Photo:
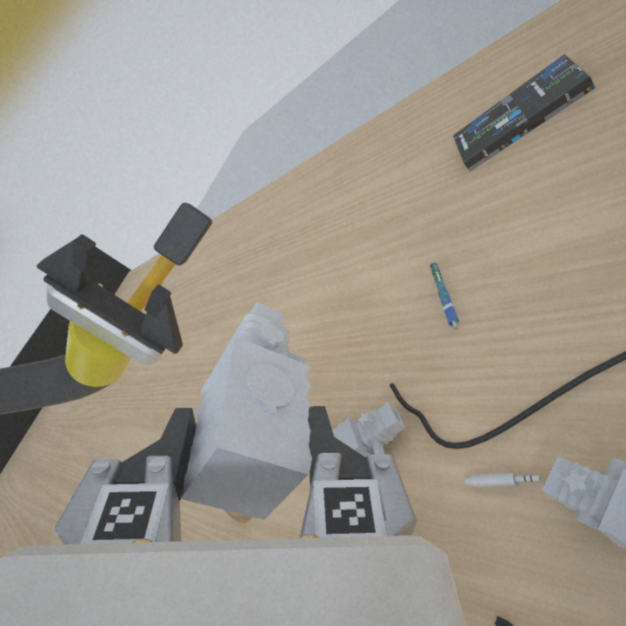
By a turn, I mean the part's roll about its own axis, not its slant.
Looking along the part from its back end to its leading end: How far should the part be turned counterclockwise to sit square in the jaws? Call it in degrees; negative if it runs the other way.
29
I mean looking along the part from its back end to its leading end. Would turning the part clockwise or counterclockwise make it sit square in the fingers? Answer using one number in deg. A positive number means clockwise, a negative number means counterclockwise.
-29
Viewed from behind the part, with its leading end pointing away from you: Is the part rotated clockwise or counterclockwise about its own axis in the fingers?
Clockwise
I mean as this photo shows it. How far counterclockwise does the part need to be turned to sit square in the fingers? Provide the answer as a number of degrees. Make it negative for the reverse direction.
29
